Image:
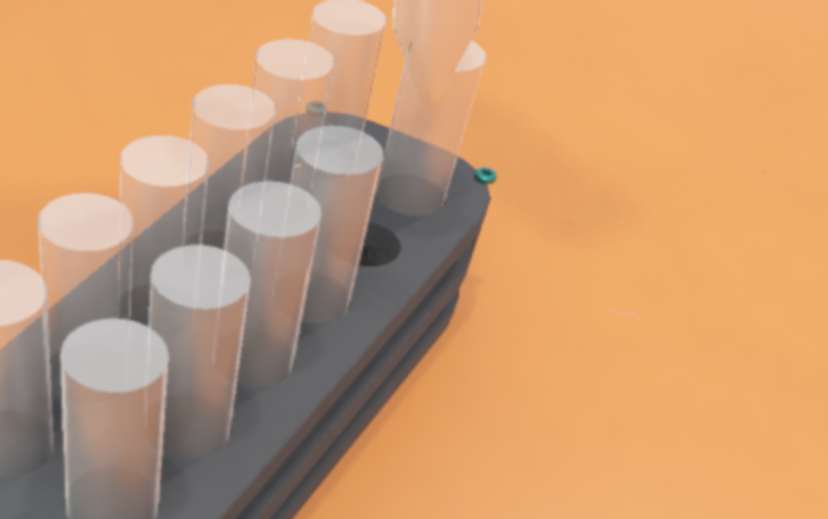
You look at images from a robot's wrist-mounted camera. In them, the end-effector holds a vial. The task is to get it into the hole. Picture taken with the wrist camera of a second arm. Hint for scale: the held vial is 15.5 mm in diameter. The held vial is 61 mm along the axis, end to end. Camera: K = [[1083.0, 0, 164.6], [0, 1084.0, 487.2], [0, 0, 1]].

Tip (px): (430, 96)
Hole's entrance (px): (363, 243)
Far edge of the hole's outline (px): (368, 221)
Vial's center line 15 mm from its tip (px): (436, 18)
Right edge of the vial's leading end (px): (440, 97)
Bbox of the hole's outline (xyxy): [326, 220, 400, 266]
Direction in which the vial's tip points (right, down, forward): [0.10, 0.69, 0.72]
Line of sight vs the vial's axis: 63.2°
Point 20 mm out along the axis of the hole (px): (382, 161)
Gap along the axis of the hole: 32.9 mm
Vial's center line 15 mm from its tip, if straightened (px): (449, 21)
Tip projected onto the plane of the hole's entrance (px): (394, 237)
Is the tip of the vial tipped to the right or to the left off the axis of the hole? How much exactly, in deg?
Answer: Right, 9.2°
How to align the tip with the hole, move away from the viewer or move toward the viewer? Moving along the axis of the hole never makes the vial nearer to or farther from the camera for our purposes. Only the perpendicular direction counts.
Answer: Toward
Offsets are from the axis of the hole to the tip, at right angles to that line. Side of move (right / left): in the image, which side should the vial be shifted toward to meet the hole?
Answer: Left
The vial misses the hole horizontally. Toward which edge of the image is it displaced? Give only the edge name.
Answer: right
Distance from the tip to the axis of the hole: 7.5 mm
